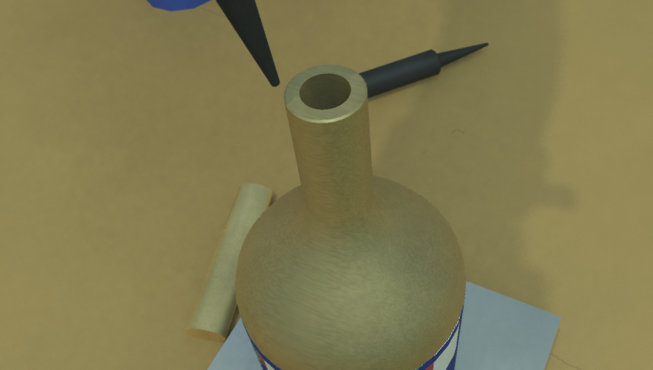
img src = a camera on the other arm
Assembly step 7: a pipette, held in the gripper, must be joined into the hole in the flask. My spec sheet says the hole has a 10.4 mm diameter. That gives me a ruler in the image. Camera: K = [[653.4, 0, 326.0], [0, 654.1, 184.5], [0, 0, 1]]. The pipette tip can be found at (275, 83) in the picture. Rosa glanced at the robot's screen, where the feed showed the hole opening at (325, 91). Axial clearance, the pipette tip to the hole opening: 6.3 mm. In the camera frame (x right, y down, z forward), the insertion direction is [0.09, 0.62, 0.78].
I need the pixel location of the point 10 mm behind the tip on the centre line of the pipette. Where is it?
(257, 44)
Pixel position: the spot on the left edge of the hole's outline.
(299, 95)
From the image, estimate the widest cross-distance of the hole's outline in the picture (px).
52
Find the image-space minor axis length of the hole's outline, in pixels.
36
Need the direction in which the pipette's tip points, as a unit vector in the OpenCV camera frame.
[0.27, 0.58, 0.77]
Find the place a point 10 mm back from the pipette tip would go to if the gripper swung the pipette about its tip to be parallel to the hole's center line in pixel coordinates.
(266, 41)
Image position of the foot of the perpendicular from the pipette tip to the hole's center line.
(321, 67)
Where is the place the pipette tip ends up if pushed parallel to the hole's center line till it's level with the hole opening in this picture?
(280, 107)
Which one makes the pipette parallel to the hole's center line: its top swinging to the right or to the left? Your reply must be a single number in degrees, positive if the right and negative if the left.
10
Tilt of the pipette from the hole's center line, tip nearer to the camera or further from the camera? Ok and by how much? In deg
0°
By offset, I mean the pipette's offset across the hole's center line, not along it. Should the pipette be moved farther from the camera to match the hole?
Yes
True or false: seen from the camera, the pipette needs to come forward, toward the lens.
False
